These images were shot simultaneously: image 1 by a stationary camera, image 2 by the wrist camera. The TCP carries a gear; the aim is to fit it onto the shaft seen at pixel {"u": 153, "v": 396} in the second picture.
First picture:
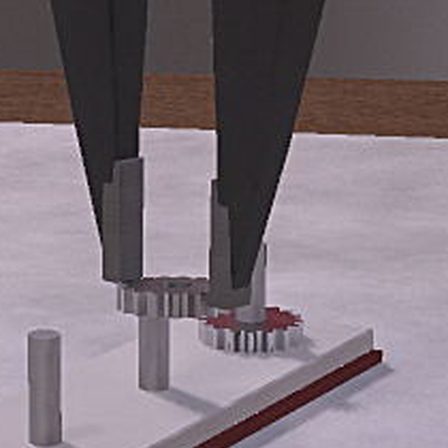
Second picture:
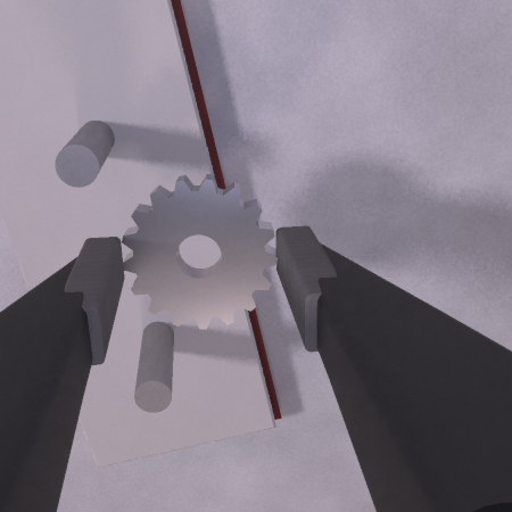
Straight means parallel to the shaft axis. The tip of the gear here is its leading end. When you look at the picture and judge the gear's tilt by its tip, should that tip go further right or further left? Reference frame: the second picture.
The tip should go further left.

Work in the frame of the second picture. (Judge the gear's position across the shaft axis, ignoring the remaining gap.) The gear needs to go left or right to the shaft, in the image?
Left

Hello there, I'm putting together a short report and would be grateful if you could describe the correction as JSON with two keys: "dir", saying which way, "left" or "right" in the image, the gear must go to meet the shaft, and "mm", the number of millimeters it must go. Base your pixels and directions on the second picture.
{"dir": "left", "mm": 10.5}

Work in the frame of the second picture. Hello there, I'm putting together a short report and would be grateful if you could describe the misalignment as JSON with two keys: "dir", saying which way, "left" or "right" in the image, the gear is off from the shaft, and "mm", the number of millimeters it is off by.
{"dir": "right", "mm": 10.5}

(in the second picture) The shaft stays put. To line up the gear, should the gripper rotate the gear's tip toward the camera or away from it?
Rotate the tip 4° toward the camera.

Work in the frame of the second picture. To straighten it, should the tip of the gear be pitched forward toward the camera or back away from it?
The tip should be pitched forward toward the camera.

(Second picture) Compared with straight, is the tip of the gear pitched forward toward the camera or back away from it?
The tip is pitched back away from the camera.

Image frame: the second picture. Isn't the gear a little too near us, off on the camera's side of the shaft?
Yes
